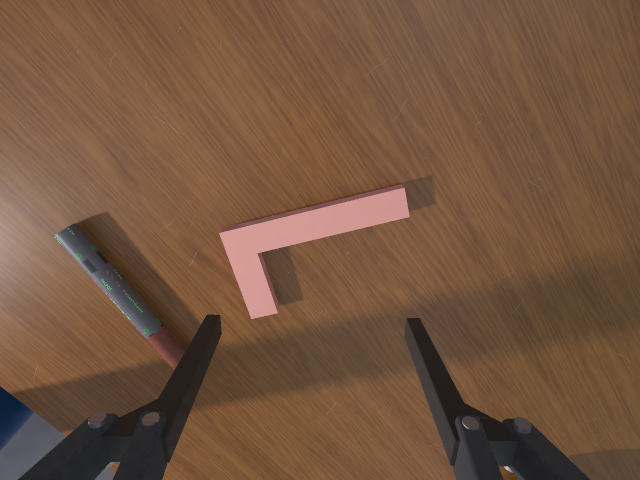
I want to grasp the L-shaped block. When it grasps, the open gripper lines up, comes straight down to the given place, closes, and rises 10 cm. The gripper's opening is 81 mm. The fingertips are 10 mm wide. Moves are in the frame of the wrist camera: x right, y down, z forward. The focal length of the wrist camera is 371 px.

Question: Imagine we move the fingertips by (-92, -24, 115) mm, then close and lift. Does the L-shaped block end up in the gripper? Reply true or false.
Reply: false

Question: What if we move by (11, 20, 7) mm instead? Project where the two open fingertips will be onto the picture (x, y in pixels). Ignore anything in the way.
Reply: (249, 365) and (425, 368)

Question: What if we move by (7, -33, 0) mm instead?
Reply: (236, 248) and (420, 252)
